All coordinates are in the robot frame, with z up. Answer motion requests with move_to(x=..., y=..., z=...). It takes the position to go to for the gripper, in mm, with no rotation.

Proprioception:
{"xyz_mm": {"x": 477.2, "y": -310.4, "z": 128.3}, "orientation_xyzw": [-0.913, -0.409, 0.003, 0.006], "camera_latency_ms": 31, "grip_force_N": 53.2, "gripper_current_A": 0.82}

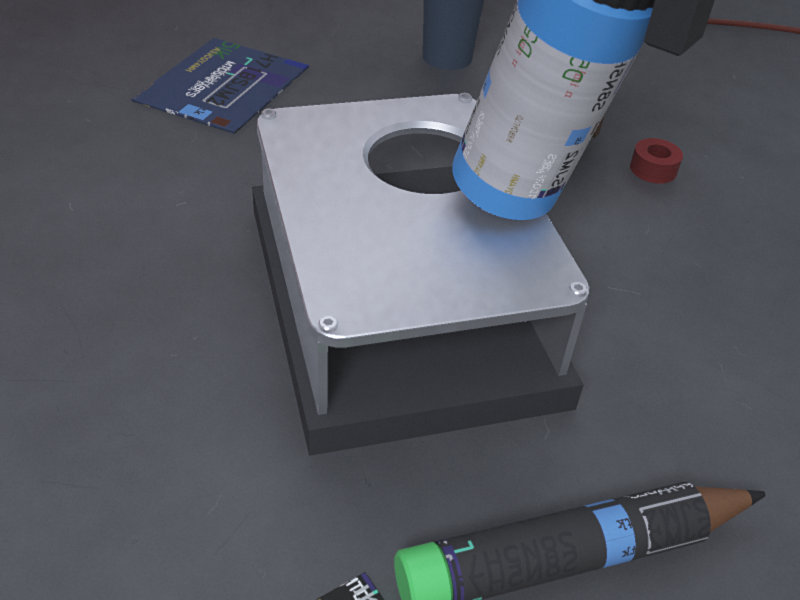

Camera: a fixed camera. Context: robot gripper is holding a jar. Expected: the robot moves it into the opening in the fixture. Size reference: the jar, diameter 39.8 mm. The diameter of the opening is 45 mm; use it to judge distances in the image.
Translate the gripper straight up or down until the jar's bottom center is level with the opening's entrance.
move_to(x=477.2, y=-310.4, z=124.1)
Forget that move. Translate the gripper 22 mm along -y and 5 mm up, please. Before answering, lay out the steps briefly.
Now at {"x": 477.2, "y": -310.4, "z": 128.3}
Move by {"x": 0.0, "y": -22.0, "z": 5.0}
x: 477.2 + 0.0 = 477.2
y: -310.4 - 22.0 = -332.4
z: 128.3 + 5.0 = 133.3
=> move_to(x=477.2, y=-332.4, z=133.3)
